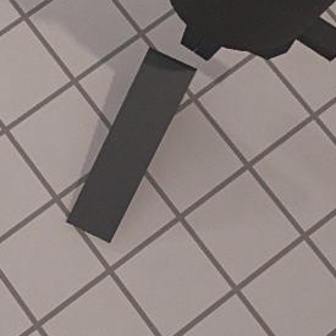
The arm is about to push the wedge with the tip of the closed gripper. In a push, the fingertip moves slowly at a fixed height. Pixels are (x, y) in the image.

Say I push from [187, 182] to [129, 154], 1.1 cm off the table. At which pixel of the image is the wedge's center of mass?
[137, 129]

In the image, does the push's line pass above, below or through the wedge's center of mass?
Below it

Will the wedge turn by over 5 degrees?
Yes
